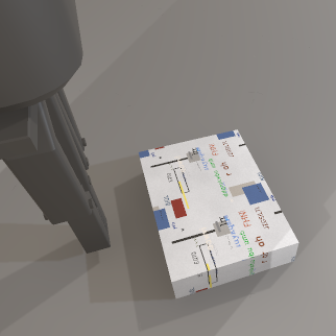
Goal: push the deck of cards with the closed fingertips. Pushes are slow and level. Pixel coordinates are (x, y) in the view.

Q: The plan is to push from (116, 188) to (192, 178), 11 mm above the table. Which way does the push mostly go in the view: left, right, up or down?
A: right

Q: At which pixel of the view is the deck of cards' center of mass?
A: (210, 202)

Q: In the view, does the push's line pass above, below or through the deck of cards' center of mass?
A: Above it

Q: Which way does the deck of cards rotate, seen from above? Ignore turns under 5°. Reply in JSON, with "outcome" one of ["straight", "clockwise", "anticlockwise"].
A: {"outcome": "clockwise"}
